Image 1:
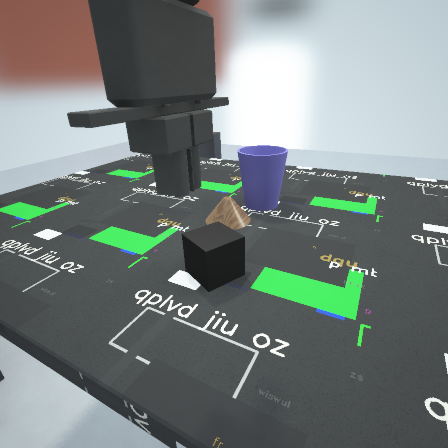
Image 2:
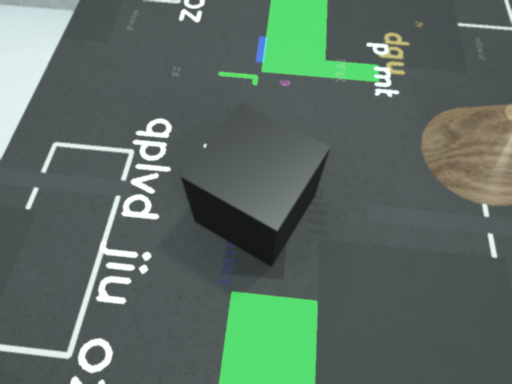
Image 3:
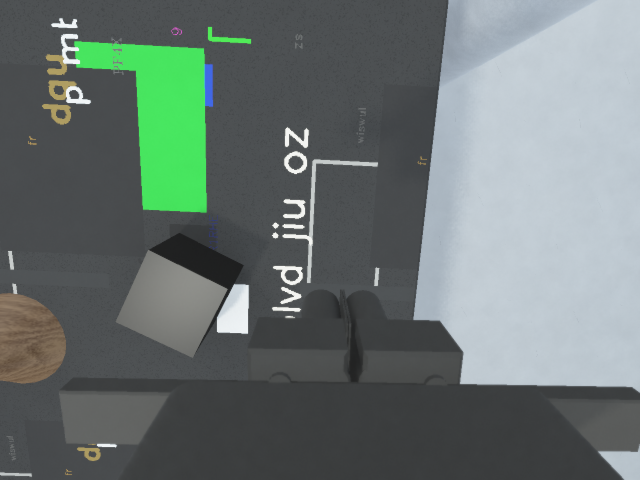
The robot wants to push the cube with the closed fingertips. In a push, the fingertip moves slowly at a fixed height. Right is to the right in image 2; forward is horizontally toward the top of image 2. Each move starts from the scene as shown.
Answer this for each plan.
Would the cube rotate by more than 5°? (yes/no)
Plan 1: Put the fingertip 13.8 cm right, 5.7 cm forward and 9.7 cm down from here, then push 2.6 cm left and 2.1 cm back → no
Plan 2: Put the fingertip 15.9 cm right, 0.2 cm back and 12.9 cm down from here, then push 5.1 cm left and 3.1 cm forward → yes
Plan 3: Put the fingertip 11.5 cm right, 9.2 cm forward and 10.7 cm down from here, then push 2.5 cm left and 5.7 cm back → yes
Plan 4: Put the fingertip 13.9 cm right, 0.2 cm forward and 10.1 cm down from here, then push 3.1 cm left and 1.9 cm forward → no
